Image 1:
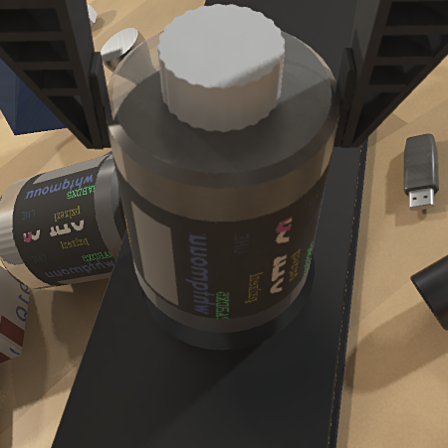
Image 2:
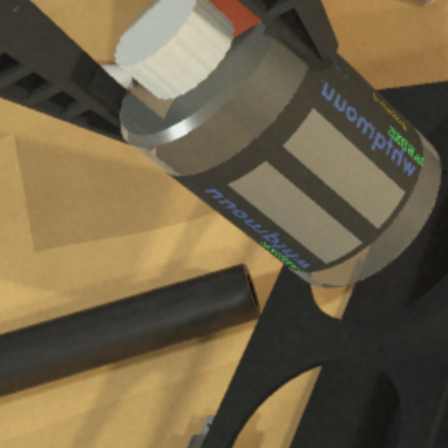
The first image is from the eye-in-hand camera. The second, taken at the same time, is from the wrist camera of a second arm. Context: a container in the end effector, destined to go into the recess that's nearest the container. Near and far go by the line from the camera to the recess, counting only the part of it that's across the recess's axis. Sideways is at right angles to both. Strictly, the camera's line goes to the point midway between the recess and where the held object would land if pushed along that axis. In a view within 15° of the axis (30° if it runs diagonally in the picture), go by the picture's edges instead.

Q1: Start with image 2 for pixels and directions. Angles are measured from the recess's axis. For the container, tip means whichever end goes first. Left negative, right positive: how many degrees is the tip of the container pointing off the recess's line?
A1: 6.7°
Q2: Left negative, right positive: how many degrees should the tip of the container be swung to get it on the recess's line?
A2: -6.7°
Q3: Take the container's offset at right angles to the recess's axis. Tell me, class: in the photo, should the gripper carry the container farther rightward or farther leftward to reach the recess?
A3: It should carry it farther leftward.
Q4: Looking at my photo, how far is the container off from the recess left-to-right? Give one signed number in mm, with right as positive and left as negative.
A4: +1.1 mm
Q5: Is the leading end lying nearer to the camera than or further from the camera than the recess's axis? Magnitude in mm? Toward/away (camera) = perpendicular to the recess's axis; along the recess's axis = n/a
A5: 1.5 mm further
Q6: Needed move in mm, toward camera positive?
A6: 1.5 mm
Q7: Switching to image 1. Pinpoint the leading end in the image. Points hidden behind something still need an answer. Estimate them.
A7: (221, 253)
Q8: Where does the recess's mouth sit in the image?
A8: (225, 266)
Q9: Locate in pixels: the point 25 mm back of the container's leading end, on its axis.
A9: (221, 202)
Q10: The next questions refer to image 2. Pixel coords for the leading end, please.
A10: (371, 213)
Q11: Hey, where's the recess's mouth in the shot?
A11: (389, 240)
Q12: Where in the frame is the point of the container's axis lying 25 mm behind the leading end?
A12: (310, 160)
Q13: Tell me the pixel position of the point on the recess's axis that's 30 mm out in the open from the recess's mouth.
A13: (331, 173)
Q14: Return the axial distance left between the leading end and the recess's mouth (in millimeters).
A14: 10.2
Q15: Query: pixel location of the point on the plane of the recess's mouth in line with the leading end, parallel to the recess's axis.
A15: (390, 235)
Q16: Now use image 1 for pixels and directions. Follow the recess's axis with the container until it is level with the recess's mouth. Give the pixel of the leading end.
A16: (225, 271)
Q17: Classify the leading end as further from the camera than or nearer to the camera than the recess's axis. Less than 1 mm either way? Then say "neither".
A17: Nearer
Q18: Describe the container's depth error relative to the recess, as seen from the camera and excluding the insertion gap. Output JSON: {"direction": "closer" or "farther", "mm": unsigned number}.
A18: {"direction": "closer", "mm": 1.8}
